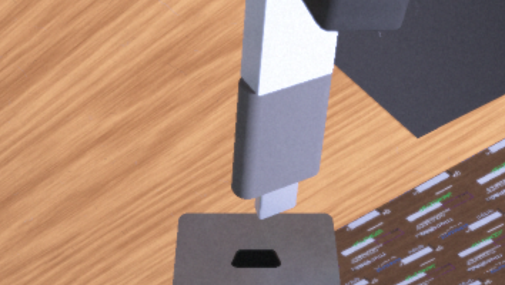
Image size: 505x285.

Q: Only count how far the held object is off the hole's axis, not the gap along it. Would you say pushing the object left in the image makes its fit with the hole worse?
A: No
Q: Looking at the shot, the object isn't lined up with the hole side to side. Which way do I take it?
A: Left
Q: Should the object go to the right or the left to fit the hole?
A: It should go to the left.
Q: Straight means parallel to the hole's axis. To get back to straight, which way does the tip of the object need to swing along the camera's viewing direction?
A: Toward the camera
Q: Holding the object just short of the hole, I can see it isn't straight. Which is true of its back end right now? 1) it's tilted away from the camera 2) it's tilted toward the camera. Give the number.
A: 2
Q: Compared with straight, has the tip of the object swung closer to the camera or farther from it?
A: farther
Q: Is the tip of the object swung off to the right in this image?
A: No.
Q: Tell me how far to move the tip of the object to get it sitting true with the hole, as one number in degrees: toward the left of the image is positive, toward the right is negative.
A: -4°
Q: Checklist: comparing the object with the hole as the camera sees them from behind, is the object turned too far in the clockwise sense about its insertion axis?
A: No
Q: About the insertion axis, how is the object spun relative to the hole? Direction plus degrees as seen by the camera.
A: CCW 30°
